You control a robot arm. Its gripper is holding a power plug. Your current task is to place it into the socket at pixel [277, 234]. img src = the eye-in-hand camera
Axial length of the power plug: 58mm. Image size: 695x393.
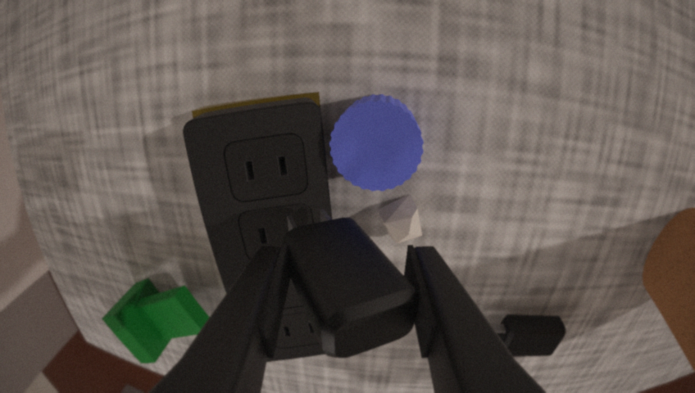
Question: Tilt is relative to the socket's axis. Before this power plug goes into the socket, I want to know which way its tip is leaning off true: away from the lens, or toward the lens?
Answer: Toward the lens
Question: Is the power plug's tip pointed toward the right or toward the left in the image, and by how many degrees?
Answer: Toward the left, 13°
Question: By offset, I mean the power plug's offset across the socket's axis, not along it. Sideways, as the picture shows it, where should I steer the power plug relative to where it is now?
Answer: Further left
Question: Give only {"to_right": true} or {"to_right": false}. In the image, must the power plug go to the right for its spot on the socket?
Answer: {"to_right": false}
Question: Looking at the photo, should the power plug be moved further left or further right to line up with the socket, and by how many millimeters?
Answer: Further left, 11.3 mm
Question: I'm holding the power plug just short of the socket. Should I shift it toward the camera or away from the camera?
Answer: I should shift it away from the camera.
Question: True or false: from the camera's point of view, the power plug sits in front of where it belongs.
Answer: True
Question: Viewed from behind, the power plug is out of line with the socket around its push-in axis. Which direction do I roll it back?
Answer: Counterclockwise
